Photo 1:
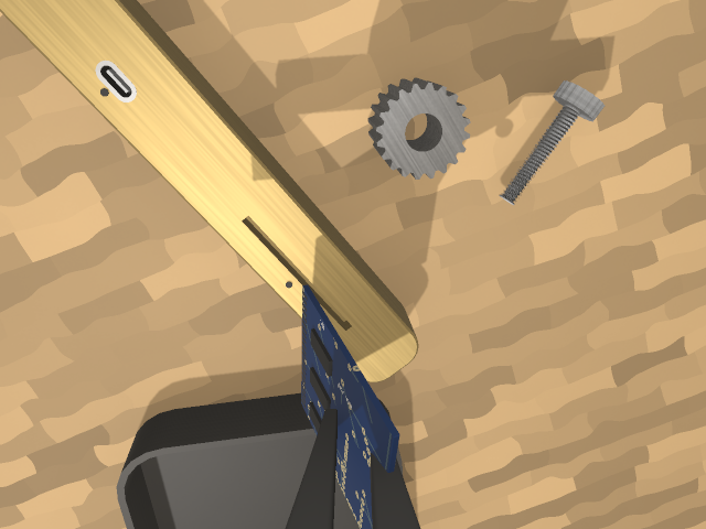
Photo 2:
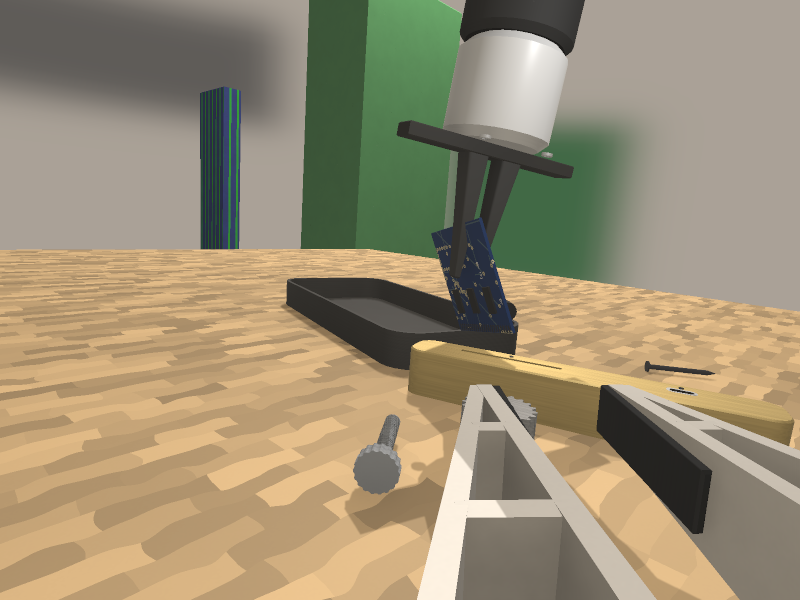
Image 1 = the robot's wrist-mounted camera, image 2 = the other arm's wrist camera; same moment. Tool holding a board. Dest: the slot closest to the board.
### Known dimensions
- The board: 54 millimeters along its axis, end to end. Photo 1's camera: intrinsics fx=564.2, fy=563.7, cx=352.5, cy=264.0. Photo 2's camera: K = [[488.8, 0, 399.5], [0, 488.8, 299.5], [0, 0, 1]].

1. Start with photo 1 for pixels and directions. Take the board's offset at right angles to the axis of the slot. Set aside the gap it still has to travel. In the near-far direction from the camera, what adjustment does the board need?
Move it nearer the camera.
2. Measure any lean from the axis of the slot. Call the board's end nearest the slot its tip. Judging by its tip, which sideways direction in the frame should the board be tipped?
Right
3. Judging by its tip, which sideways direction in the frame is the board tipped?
Left
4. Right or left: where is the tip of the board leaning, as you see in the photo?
left
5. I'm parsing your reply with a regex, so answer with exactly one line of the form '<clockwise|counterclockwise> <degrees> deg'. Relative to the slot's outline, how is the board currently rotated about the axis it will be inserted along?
clockwise 39 deg
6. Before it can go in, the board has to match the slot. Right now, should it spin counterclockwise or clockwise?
counterclockwise
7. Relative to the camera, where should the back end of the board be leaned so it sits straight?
Toward the camera
